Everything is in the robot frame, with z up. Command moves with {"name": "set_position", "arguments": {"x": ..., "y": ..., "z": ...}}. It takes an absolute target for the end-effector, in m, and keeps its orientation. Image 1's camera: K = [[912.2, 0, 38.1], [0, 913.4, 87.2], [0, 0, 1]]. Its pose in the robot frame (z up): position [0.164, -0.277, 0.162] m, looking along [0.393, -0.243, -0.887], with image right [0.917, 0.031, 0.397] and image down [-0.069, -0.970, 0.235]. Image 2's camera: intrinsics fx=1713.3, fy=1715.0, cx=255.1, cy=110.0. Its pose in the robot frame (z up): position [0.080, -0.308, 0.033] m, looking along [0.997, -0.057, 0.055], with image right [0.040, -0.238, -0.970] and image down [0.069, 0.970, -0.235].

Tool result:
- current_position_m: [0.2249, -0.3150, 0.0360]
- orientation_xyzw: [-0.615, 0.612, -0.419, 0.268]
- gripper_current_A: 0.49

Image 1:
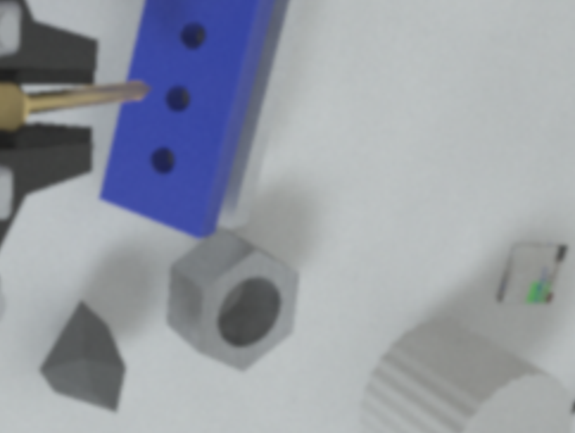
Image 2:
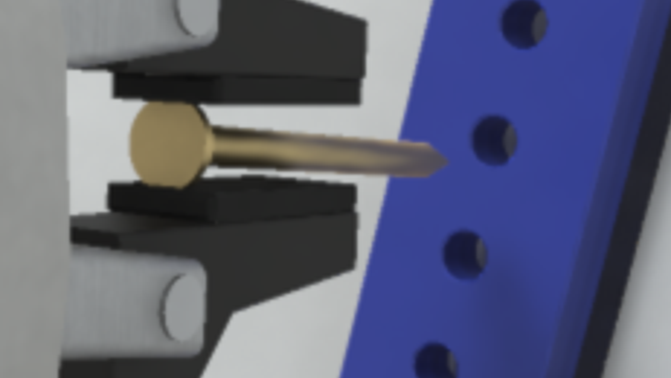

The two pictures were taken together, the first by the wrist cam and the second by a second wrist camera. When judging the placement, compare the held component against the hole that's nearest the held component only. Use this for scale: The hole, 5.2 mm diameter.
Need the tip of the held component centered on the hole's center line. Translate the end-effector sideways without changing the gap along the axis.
{"name": "set_position", "arguments": {"x": 0.2249, "y": -0.3169, "z": 0.0367}}
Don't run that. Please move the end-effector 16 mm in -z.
{"name": "set_position", "arguments": {"x": 0.2249, "y": -0.3150, "z": 0.0200}}
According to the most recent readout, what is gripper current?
0.49 A
